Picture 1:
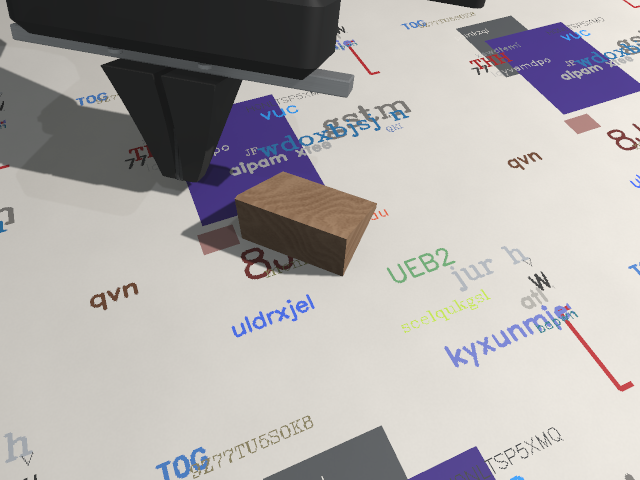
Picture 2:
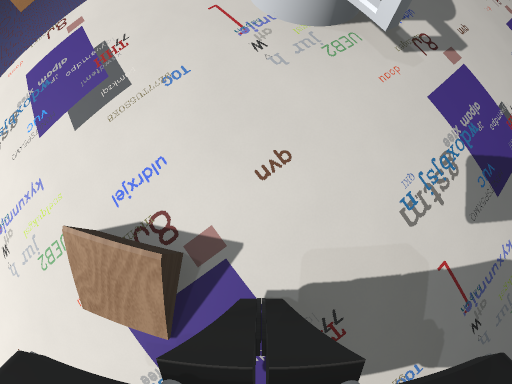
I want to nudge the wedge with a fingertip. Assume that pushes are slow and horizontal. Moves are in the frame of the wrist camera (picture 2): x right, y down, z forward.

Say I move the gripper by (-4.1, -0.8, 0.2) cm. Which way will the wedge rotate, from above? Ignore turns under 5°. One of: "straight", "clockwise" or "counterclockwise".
straight
